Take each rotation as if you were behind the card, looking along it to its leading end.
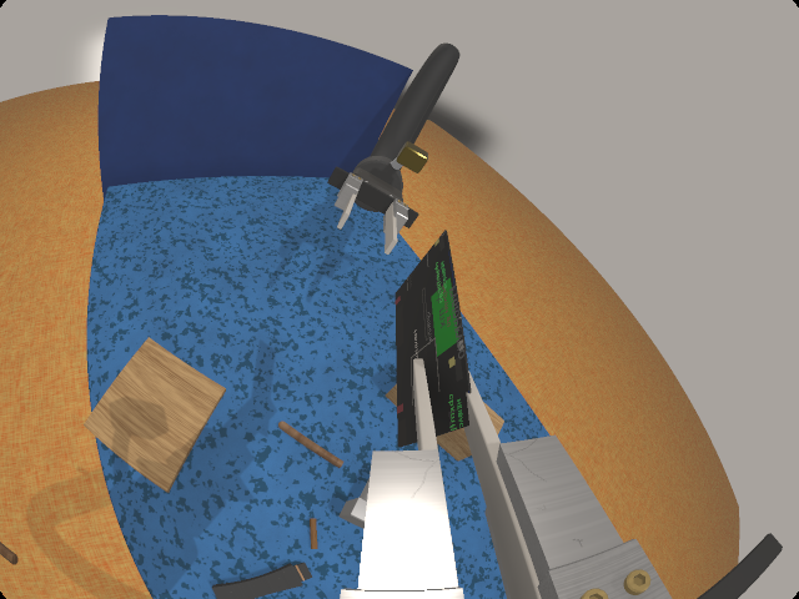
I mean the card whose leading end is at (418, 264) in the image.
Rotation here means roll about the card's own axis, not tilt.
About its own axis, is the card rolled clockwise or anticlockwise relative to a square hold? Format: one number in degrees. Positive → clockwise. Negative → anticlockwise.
27
